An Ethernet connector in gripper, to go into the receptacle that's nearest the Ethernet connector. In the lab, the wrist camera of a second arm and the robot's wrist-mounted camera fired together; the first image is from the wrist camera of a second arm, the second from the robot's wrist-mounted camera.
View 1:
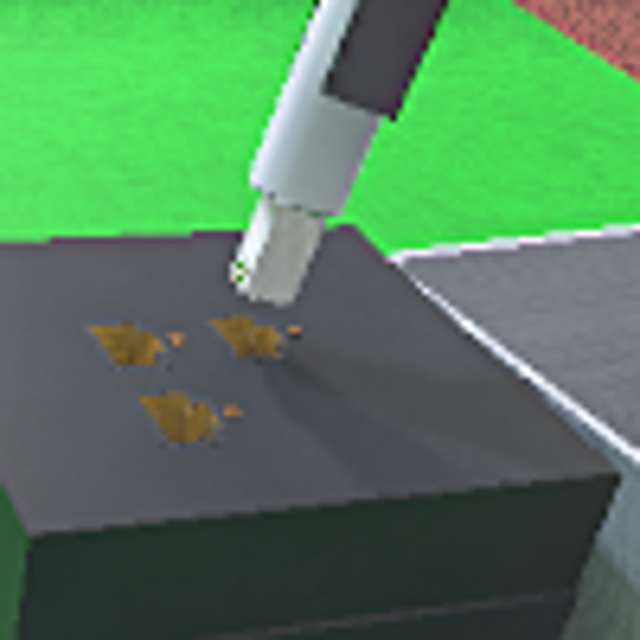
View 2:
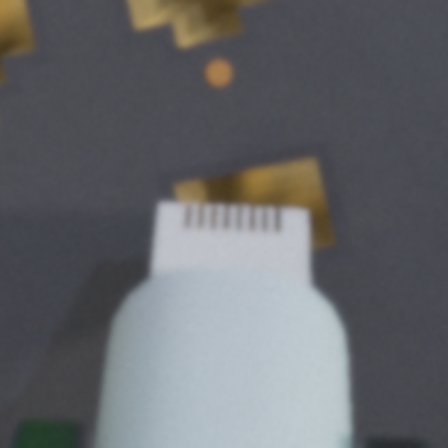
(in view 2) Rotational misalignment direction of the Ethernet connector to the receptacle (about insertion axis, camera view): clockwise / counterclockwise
clockwise
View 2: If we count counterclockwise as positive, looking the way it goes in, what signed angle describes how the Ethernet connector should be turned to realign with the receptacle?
18.3°
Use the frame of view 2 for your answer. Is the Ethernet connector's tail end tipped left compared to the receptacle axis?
No
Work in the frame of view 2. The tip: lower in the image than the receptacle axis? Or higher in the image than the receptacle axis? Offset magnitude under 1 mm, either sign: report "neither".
neither
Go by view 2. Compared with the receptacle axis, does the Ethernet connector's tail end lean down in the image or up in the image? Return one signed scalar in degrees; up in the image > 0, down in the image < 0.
-13.8
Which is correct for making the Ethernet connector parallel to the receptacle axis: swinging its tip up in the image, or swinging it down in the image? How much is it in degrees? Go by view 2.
Down, 13.8 degrees
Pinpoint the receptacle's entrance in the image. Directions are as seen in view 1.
[245, 336]
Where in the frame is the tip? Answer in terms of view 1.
[255, 291]
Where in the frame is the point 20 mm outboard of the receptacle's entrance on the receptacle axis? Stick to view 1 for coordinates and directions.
[270, 221]
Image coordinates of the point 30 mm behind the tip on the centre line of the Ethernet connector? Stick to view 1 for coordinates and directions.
[332, 105]
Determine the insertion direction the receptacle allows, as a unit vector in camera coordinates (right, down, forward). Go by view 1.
[-0.10, 0.81, 0.58]
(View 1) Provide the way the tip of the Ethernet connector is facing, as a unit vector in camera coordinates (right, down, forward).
[-0.32, 0.87, 0.37]
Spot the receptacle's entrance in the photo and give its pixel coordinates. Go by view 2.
[254, 214]
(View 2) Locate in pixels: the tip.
[232, 242]
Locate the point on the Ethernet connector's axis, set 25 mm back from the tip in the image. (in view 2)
[223, 435]
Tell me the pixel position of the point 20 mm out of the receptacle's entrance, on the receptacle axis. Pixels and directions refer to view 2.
[196, 288]
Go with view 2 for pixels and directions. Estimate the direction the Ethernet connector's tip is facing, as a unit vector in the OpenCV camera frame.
[0.04, -0.28, 0.96]
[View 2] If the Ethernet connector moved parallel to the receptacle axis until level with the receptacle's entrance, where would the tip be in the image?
[254, 213]
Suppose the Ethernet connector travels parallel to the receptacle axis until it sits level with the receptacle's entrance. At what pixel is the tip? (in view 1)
[245, 336]
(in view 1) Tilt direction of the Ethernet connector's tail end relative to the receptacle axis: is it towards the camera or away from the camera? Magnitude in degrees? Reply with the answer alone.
Away, 15.1 degrees
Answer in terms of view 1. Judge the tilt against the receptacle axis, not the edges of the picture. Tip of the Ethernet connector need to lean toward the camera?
No
